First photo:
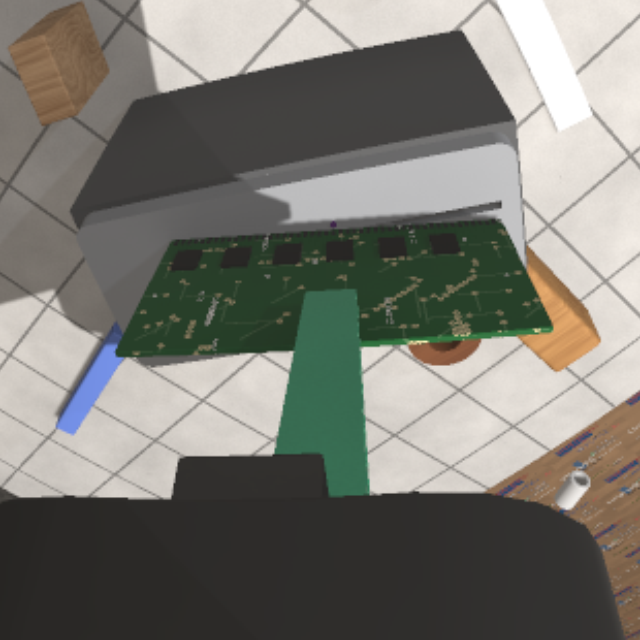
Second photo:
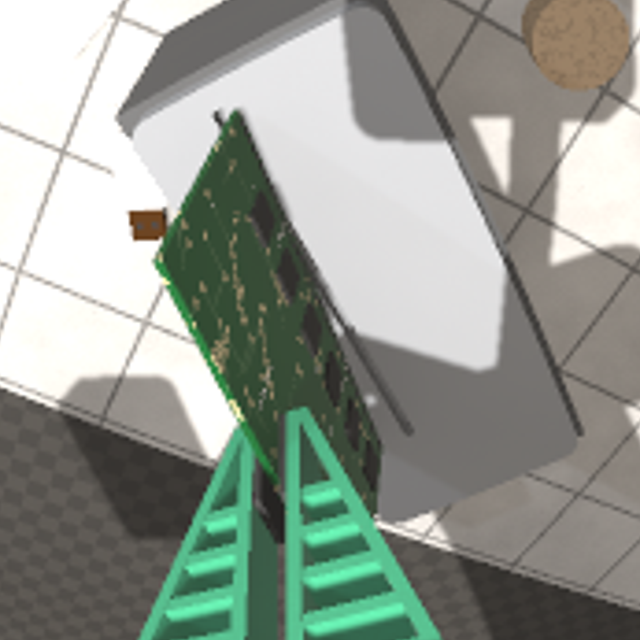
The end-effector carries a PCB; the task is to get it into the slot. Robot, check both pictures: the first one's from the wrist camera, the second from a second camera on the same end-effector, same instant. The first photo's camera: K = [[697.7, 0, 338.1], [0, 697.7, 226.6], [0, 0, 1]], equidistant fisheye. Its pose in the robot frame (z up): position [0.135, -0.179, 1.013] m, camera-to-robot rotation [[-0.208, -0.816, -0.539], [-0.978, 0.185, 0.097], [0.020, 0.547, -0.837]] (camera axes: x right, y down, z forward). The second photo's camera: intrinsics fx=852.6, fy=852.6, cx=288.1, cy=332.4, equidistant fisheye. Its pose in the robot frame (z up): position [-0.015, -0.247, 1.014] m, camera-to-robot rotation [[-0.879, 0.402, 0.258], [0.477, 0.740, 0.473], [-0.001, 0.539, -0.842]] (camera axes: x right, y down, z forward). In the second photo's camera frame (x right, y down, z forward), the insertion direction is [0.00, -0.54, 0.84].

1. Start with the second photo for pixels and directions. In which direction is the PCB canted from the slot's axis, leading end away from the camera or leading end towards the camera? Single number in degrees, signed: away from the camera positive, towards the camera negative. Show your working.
Leading end at (317, 297)
50 mm back along its center line: (284, 451)
If it were straight, that would be at (324, 437)
The difference has a component of 13.1 px away from the camera
At about 4.21 px/mm, that's 13.1 / 4.21 = 3.1 mm
Its tail end leans asin(3.1 / 50) = 4° that way, so its leading end points towards the camera
Answer: -4
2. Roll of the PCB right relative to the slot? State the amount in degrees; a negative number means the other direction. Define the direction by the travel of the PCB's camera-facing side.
8
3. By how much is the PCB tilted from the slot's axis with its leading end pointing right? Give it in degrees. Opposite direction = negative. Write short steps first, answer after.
Leading end at (317, 297)
50 mm back along its center line: (284, 451)
If it were straight, that would be at (324, 437)
The difference has a component of 41.2 px left
At about 5.52 px/mm, that's 41.2 / 5.52 = 7.5 mm
Its tail end leans asin(7.5 / 50) = 9° that way, so its leading end points right
Answer: 9
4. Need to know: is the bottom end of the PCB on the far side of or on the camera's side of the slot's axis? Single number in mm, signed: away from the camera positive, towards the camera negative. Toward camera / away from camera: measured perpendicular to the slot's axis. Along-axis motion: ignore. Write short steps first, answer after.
The second photo: leading end at (317, 297), slot at (325, 290)
The first photo: leading end at (334, 231), slot at (336, 235)
Let g be the gap along the axis, d the offset away from the second photo's camera, and s the offset to the right in the second photo
s ≈ -2.0 mm
In the second photo it looks 1.4 mm out along the axis: 0.5 g + 0.87 d + 0.01 s = 1.4
In the first photo it looks -1.2 mm out along the axis: 0.56 g - 0.19 d + 0.81 s = -1.2
Solving: g = 1.1 mm, d = 1.0 mm
Answer: 1.0
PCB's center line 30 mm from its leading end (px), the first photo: (332, 281)
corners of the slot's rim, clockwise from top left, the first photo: (182, 260), (496, 201), (497, 209), (185, 267)
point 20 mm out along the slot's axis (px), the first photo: (337, 277)
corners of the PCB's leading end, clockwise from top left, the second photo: (237, 120), (244, 118), (380, 438), (374, 439)
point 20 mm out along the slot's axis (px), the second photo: (328, 338)
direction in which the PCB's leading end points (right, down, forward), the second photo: [0.15, -0.59, 0.79]
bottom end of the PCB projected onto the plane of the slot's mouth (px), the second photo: (317, 295)
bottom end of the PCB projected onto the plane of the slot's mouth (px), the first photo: (334, 229)
